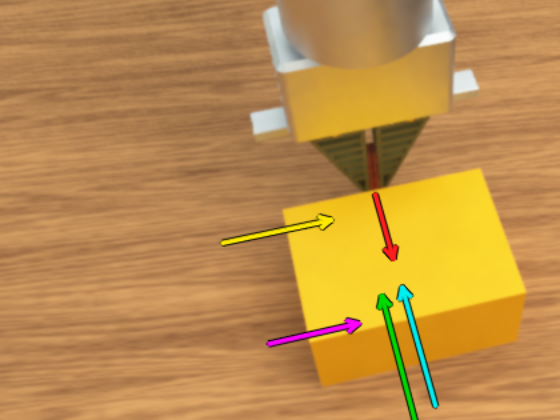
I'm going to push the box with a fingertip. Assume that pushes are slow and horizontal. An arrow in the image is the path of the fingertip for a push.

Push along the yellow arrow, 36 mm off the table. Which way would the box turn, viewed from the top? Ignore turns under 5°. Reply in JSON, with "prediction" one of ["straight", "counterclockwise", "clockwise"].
{"prediction": "clockwise"}
